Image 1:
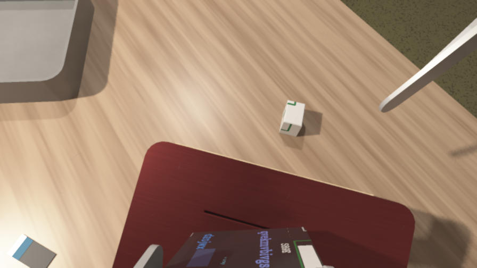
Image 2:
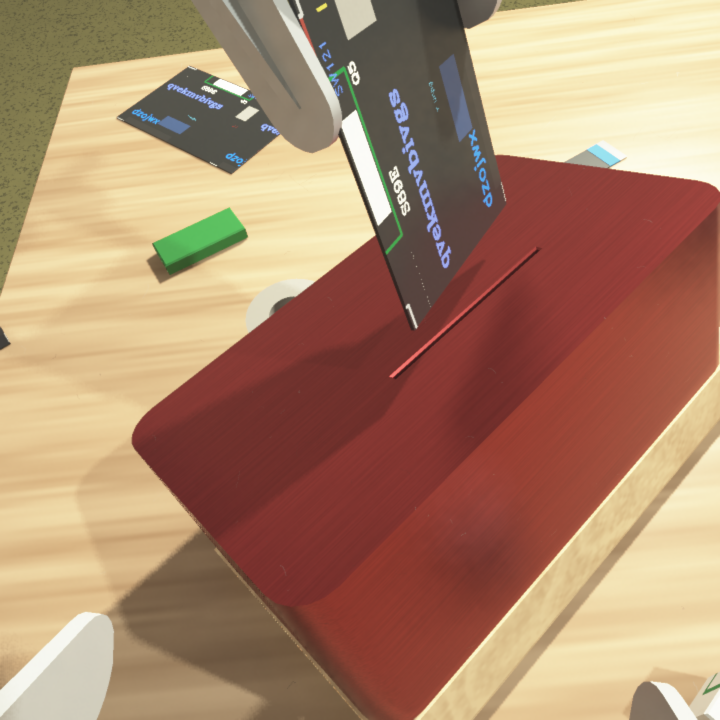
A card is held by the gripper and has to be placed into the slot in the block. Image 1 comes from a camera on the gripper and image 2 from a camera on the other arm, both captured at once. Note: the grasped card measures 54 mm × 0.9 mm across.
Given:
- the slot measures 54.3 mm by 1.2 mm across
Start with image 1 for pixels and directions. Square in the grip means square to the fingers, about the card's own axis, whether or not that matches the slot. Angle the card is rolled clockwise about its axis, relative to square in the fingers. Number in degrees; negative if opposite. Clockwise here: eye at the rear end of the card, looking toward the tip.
-10
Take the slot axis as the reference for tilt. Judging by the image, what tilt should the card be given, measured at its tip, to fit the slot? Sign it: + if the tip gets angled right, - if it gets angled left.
-3°
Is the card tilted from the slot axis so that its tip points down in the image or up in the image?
Up
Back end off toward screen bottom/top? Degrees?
Toward screen bottom, 3°
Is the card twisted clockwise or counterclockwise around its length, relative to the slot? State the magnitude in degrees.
Counterclockwise, 19 deg
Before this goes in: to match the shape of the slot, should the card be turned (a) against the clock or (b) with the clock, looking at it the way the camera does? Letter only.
b
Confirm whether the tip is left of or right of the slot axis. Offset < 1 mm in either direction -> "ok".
Left
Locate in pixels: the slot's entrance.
(253, 225)
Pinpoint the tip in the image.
(248, 230)
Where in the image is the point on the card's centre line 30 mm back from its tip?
(243, 253)
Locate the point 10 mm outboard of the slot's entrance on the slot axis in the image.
(253, 229)
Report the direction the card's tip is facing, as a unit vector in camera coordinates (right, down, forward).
[0.09, 0.05, 0.99]
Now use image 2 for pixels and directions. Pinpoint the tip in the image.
(463, 261)
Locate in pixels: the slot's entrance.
(469, 308)
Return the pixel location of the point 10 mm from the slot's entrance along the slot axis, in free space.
(460, 276)
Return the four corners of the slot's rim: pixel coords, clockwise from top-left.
(395, 373), (533, 250), (537, 251), (398, 374)
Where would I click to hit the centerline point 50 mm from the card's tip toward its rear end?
(400, 46)
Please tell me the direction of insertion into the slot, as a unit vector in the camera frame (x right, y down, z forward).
[0.33, 0.72, 0.61]
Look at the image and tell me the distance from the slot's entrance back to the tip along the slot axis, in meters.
0.0123 m
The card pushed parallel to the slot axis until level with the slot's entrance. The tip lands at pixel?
(475, 301)
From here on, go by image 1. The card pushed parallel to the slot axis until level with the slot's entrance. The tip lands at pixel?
(248, 225)
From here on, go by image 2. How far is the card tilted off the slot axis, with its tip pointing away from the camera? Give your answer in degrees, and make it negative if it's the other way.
-4
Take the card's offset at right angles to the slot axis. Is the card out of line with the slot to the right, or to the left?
right
